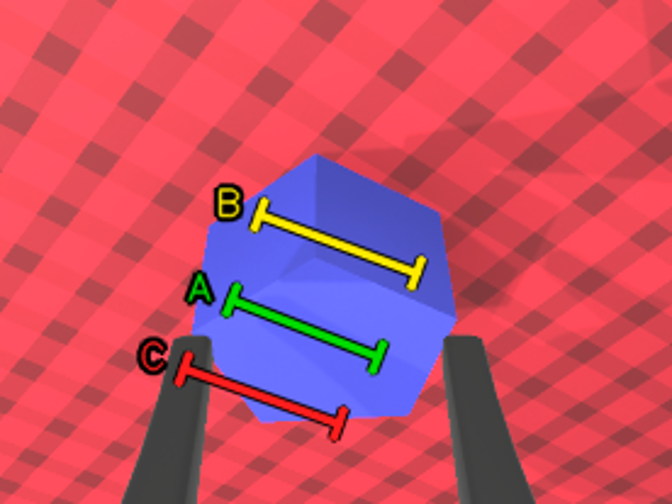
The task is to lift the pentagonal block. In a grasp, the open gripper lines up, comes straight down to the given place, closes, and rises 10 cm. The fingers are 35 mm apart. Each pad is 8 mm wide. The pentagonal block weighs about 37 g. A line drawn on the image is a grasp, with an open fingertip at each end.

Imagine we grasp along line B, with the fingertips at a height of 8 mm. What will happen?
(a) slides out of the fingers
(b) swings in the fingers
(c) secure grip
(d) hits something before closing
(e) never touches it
d
